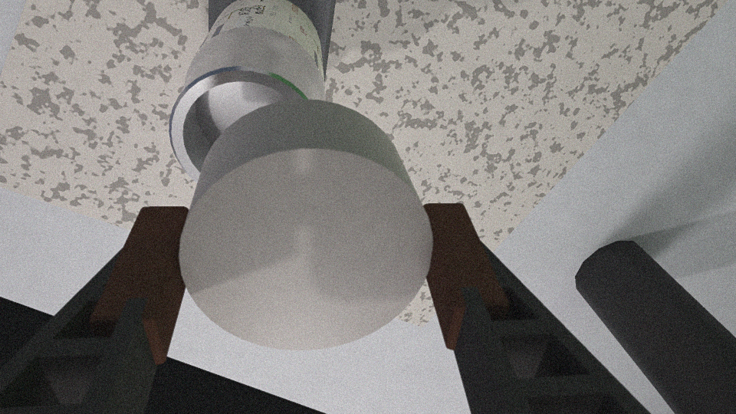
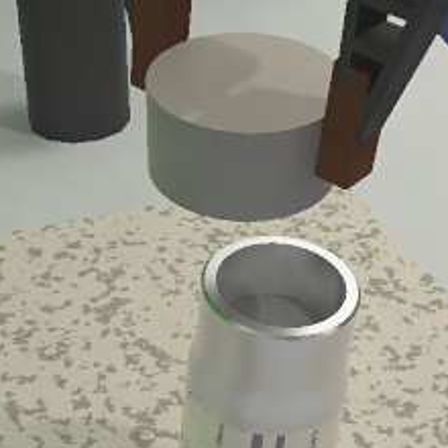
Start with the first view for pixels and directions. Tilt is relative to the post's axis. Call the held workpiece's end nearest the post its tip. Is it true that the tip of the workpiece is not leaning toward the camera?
Yes

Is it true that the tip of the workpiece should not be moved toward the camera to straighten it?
No

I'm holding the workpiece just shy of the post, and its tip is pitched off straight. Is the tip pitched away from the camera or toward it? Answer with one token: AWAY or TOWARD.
AWAY

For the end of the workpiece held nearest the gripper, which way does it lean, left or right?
right

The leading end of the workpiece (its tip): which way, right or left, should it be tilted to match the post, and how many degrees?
Right, 2°

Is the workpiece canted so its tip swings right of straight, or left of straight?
Left

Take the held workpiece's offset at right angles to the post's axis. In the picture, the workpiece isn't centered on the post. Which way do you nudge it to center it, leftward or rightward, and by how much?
Leftward, 16.1 mm
